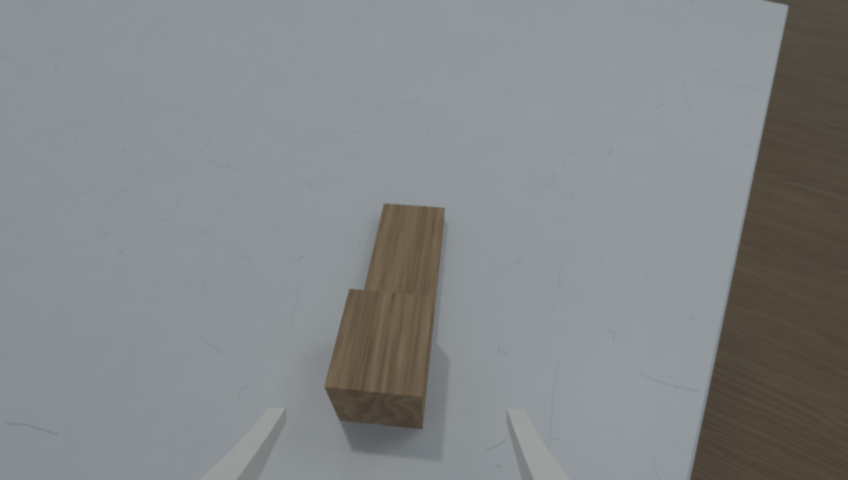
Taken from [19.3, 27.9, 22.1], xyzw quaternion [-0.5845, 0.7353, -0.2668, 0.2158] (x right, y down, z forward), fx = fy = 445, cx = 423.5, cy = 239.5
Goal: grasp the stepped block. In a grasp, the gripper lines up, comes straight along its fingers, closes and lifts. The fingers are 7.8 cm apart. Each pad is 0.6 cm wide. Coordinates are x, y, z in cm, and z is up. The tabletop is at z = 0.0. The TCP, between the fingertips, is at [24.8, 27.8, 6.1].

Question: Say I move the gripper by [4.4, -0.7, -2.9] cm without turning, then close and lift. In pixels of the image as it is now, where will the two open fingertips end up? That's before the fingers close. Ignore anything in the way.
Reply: [314, 338] and [480, 339]

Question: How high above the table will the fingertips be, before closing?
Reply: 3.1 cm

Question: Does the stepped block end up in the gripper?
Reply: Yes.

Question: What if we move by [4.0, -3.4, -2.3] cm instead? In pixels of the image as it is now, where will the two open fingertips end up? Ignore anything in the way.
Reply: [371, 328] and [540, 328]

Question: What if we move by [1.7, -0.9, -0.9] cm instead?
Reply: [315, 374] and [511, 374]

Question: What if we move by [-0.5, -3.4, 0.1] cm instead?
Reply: [381, 405] and [601, 405]

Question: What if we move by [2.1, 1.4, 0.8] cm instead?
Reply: [239, 358] and [452, 358]
